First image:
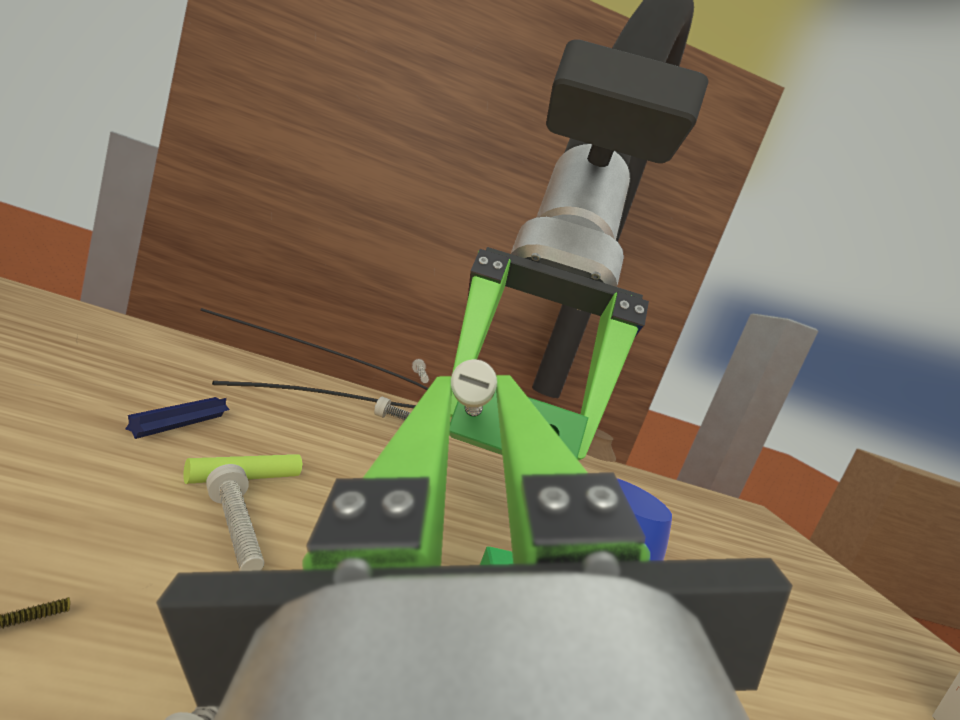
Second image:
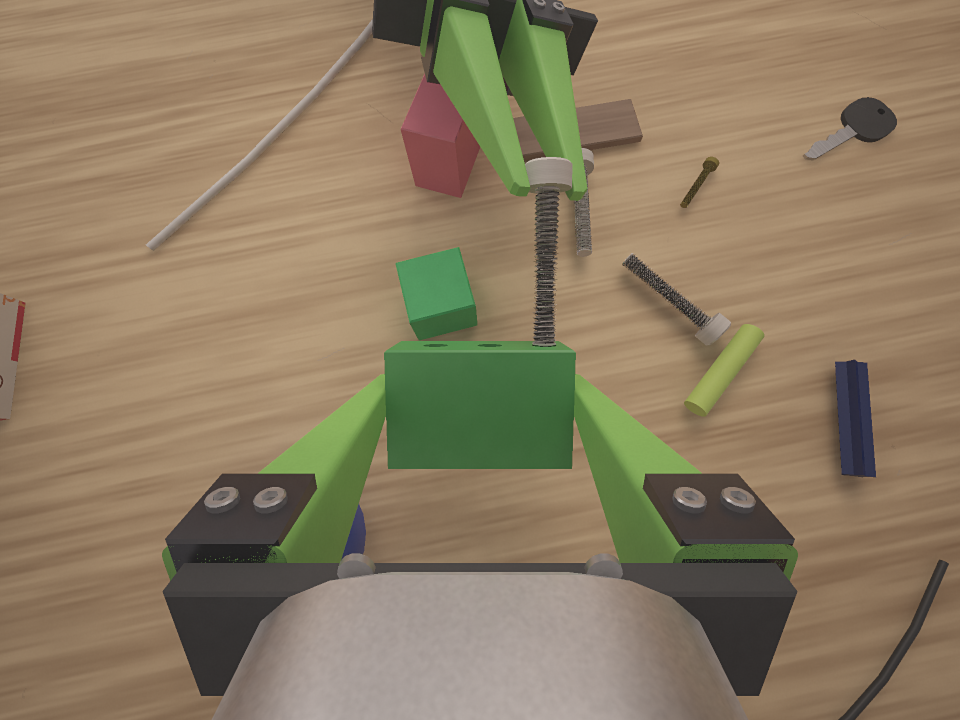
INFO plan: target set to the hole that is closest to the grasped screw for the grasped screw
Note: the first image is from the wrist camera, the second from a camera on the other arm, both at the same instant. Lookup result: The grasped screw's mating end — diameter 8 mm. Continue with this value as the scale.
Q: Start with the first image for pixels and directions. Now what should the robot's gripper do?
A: It's lined up and straight, so slide it straight in.

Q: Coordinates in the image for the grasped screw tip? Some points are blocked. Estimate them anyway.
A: x=473, y=407

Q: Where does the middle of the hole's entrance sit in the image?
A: x=473, y=407

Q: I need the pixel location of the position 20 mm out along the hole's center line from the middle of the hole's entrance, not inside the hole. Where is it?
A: x=473, y=400

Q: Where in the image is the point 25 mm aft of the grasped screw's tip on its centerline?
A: x=473, y=397

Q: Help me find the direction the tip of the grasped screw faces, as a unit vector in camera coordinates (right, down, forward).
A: [-0.01, 0.25, 0.97]

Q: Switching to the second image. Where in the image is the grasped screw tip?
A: x=544, y=344

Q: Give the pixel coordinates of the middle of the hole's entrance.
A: x=544, y=345

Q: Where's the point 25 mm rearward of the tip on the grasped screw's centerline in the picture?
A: x=545, y=268

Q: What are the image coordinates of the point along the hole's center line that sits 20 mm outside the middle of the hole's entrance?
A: x=545, y=284

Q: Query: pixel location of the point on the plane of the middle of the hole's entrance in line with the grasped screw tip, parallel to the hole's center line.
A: x=544, y=345

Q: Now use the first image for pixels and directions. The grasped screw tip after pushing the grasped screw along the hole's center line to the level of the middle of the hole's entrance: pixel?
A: x=473, y=407
